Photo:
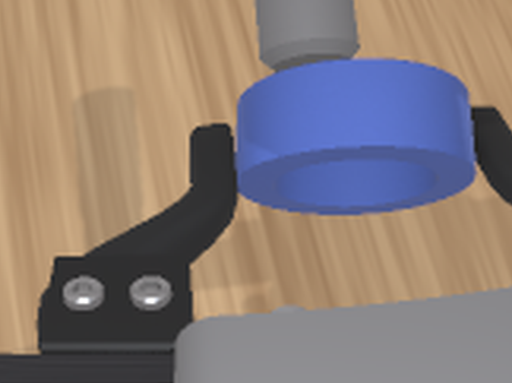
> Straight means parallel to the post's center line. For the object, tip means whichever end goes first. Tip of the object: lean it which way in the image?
Left
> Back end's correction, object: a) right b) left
a
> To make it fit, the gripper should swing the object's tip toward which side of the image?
Left
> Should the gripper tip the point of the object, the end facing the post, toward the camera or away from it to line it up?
Toward the camera
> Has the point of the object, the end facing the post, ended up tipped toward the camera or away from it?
Away from it
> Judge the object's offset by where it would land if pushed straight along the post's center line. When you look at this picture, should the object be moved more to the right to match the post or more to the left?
left
